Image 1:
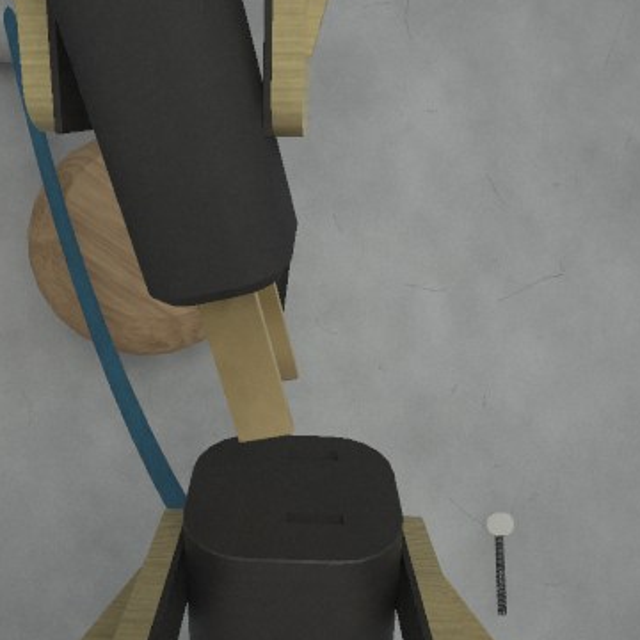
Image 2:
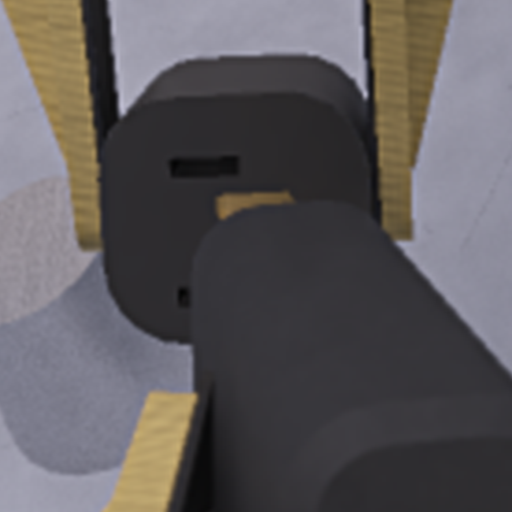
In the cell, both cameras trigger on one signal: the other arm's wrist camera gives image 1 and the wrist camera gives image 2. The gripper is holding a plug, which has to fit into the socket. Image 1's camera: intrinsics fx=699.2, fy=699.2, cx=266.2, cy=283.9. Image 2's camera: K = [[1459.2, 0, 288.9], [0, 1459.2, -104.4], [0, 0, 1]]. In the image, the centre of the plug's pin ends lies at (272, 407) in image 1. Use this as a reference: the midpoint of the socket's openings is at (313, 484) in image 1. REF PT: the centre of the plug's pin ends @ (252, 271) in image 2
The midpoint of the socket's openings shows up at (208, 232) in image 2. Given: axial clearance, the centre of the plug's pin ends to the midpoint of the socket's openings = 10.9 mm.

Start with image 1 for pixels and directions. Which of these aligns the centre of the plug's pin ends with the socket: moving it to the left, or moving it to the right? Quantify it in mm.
5.3 mm right

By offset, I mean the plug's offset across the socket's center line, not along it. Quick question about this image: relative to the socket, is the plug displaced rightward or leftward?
It's displaced leftward.

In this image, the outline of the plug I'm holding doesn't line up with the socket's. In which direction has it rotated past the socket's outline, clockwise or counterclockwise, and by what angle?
Clockwise, 2°.

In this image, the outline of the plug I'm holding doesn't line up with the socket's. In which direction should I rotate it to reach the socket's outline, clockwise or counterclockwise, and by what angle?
Counterclockwise, 2°.

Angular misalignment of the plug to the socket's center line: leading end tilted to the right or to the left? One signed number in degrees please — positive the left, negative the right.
-14

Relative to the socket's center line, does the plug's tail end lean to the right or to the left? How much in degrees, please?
14° left

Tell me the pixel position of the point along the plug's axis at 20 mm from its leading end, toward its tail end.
(229, 257)

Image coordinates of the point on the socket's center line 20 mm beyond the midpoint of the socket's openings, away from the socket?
(317, 342)

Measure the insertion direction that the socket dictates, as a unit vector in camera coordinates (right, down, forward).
[0.00, 0.93, 0.36]

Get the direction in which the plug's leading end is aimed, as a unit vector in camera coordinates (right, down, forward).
[0.25, 0.91, 0.34]

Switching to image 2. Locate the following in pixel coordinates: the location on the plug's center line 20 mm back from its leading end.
(293, 352)

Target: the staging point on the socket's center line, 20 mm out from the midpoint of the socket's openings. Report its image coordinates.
(178, 304)

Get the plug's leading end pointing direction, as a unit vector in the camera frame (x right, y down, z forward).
[-0.18, -0.05, 0.98]

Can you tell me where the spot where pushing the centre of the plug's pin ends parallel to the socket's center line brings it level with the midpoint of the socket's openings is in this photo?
(263, 234)

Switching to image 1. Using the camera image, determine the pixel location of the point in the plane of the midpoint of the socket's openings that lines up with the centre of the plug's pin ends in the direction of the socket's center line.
(272, 481)
